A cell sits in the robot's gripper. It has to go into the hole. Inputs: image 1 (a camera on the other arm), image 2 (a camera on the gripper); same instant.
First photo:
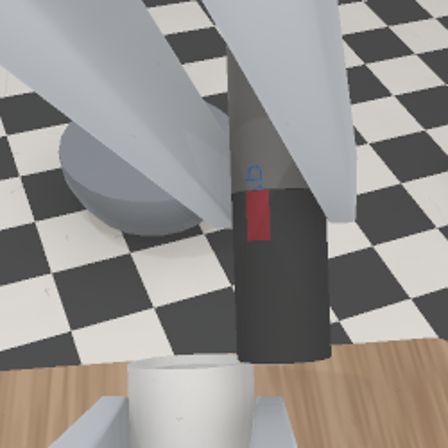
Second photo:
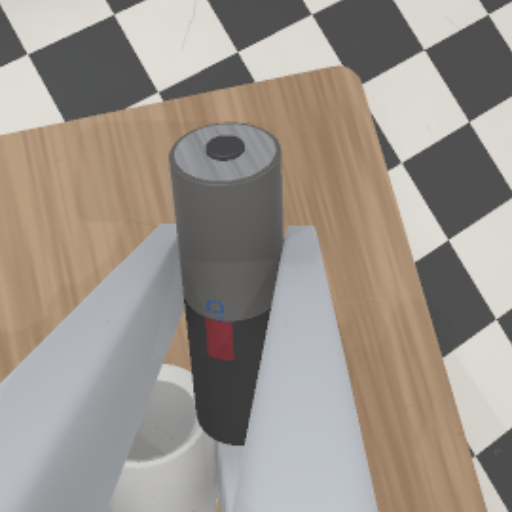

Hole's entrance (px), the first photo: (190, 361)
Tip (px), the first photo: (284, 359)
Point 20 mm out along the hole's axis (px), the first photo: (187, 273)
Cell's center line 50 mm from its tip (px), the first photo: (276, 134)
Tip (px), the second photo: (242, 406)
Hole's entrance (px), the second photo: (147, 412)
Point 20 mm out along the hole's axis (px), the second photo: (138, 348)
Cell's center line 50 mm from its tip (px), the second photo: (231, 234)
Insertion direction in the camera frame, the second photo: [0.00, 0.88, 0.48]
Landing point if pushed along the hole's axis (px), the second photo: (242, 407)
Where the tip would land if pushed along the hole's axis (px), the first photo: (284, 359)
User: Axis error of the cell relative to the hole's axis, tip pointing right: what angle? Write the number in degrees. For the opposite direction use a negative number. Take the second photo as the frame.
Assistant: 0
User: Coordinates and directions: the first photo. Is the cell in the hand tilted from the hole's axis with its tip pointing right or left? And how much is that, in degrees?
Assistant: 0 degrees
